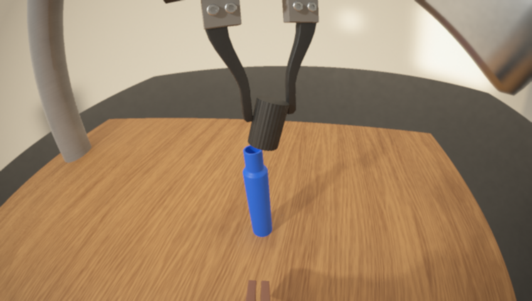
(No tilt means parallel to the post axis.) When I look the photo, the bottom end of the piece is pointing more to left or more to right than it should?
left
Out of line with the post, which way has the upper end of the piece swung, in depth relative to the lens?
Away from the lens
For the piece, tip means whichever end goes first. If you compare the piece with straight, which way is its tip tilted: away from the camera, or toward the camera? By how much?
Toward the camera, 6 degrees
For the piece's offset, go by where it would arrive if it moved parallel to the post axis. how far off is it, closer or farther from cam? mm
closer, 13.8 mm
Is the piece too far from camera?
No
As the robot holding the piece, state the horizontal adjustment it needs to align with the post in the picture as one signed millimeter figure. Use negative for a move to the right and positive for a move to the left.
+6.6 mm
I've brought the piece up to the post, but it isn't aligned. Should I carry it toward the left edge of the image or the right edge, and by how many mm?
The left edge, 6.6 mm
